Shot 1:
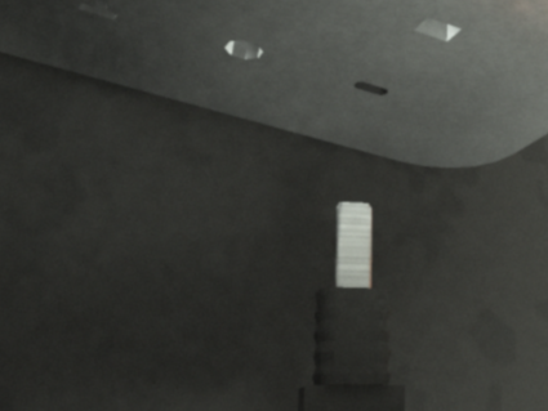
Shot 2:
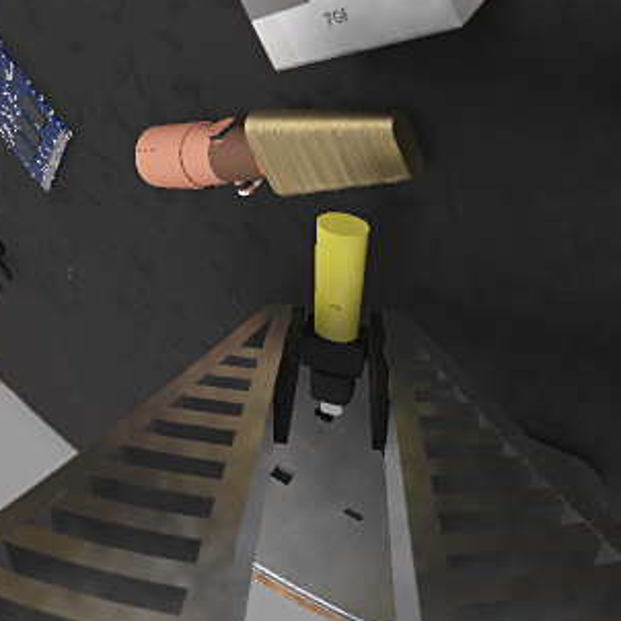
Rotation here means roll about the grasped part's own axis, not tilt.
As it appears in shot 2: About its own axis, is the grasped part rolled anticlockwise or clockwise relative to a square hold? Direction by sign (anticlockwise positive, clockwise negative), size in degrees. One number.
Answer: -12
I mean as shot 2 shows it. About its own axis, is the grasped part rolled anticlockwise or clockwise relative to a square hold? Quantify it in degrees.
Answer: clockwise, 12 degrees
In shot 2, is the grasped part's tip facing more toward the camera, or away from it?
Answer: away
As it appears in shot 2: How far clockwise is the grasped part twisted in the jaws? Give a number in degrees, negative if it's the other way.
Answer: 12
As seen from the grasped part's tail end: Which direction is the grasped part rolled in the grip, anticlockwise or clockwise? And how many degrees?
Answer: clockwise, 12 degrees
